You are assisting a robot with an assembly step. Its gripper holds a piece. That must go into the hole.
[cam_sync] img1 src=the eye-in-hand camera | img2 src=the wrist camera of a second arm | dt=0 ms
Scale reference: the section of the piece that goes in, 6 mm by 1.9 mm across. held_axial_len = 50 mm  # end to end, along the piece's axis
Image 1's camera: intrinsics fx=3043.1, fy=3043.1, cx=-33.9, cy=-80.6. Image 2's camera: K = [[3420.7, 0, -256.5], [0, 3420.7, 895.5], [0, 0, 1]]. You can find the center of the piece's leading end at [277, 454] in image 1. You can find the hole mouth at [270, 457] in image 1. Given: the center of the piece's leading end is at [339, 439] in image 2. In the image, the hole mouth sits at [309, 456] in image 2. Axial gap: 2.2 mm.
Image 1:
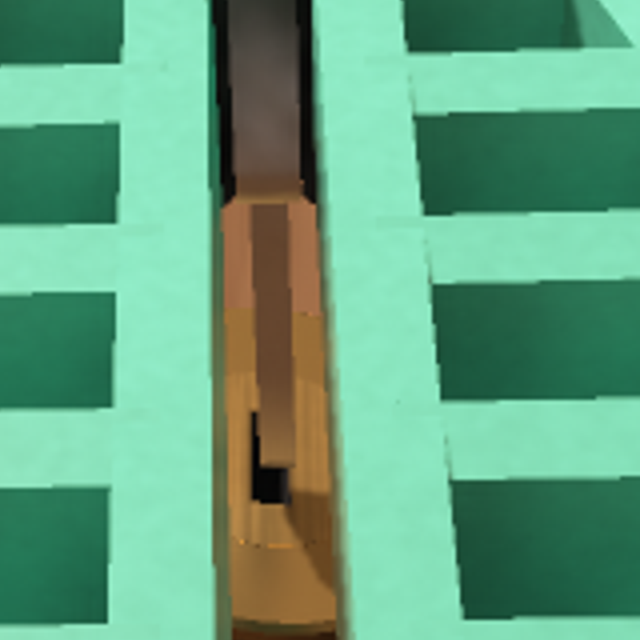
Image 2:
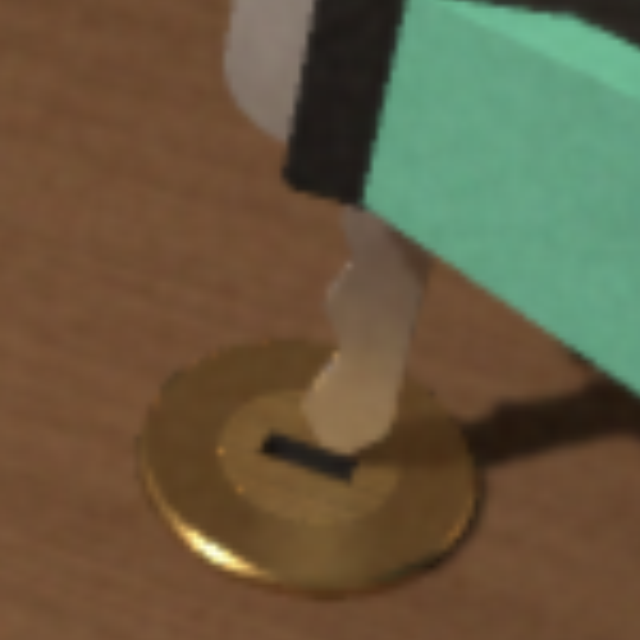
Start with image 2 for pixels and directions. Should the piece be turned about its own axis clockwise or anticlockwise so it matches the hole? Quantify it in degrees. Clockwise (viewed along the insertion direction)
Clockwise, 1 degree
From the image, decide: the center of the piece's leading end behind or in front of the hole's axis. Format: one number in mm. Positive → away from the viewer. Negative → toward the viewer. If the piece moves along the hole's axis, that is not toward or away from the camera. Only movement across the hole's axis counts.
0
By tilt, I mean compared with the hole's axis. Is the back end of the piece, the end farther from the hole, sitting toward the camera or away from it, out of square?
Toward the camera
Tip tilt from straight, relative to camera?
7° away from the camera.
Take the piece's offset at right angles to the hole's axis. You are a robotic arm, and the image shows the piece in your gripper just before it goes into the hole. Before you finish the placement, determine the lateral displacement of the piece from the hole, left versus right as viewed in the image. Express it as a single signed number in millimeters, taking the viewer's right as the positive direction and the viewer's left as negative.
+2 mm
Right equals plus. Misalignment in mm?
2 mm
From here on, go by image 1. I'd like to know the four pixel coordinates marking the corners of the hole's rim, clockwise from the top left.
[250, 410], [290, 414], [290, 506], [250, 502]
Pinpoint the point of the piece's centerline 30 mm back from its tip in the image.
[263, 41]
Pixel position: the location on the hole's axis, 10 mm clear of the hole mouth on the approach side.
[289, 335]
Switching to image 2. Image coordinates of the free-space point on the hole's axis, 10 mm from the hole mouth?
[336, 349]
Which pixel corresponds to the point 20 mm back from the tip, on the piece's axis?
[385, 240]
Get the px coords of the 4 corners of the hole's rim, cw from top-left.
[268, 430], [359, 461], [349, 483], [258, 452]
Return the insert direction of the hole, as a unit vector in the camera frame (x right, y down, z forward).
[-0.04, 0.58, 0.81]
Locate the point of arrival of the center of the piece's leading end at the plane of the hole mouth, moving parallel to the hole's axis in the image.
[332, 462]
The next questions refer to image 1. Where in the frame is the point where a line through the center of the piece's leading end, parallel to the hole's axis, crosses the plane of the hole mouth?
[273, 481]
